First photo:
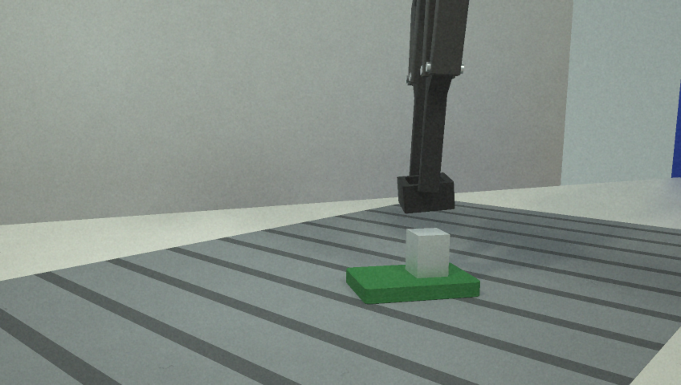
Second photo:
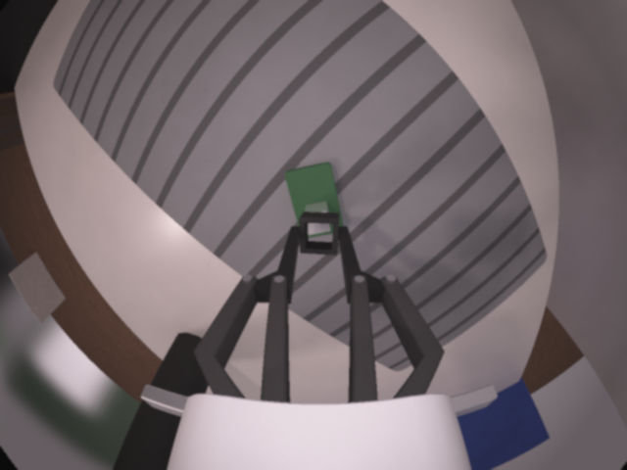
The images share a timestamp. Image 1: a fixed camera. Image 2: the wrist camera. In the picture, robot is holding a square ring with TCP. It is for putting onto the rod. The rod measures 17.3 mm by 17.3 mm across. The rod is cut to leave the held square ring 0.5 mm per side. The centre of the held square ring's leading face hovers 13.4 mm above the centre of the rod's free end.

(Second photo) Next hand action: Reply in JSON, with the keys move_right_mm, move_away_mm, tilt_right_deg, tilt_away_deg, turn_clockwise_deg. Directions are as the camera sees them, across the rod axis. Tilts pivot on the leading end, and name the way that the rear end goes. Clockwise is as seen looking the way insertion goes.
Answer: {"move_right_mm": -3.2, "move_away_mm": 1.2, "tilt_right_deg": 5, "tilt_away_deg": 6, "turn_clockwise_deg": -12}
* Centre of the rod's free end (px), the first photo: (427, 231)
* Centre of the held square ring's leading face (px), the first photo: (425, 205)
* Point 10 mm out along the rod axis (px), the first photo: (428, 213)
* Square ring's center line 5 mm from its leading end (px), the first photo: (425, 196)
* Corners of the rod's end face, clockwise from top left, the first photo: (406, 229), (436, 227), (449, 234), (418, 235)
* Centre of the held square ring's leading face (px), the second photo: (320, 229)
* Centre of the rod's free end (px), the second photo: (317, 223)
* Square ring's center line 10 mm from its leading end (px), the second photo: (319, 234)
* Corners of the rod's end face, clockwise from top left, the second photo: (303, 214), (325, 210), (330, 231), (308, 234)
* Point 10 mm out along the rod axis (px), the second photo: (316, 228)
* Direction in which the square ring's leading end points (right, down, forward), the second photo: [0.12, -0.33, 0.94]
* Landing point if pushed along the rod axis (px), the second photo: (321, 222)
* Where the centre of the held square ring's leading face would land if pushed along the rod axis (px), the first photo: (424, 230)

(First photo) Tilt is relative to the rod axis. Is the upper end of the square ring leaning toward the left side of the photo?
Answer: Yes

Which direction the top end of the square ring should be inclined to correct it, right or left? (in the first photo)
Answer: It should be inclined to the right.

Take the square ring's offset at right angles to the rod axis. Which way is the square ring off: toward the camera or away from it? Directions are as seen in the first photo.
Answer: Away from the camera, 3.1 mm.

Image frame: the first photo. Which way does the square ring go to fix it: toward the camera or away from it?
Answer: Toward the camera, 3.1 mm.
